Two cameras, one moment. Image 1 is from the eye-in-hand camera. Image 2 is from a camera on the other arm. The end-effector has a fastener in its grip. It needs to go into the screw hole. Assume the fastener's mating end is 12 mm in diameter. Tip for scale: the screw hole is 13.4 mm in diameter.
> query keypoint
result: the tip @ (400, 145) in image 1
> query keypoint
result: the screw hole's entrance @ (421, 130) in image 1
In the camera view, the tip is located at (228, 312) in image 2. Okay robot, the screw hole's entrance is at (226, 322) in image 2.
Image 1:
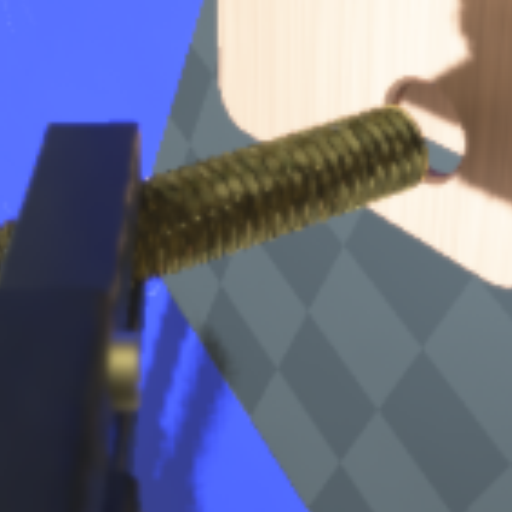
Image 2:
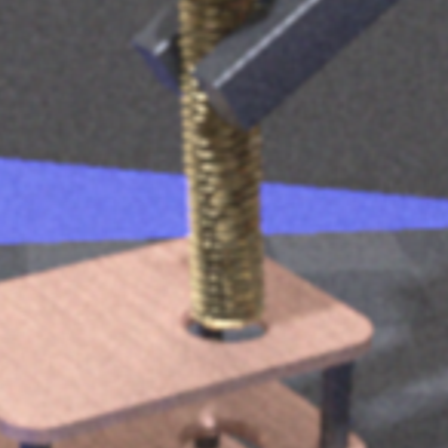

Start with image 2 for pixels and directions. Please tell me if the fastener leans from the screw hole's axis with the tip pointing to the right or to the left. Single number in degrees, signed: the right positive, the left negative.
3.1

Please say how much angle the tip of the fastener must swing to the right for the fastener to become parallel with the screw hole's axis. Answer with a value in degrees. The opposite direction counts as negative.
-3.1

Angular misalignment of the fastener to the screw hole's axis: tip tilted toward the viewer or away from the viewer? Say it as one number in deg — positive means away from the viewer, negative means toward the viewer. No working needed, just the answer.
1.9

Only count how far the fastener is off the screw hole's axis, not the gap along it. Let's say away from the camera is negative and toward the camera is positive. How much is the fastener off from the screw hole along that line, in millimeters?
+2 mm
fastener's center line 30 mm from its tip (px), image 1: (203, 211)
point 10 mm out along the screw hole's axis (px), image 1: (364, 152)
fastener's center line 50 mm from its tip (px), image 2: (219, 19)
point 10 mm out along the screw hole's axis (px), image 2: (228, 266)
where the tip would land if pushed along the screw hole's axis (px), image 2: (227, 327)
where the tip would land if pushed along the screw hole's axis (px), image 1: (415, 139)

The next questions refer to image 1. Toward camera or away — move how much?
2 mm toward the camera.
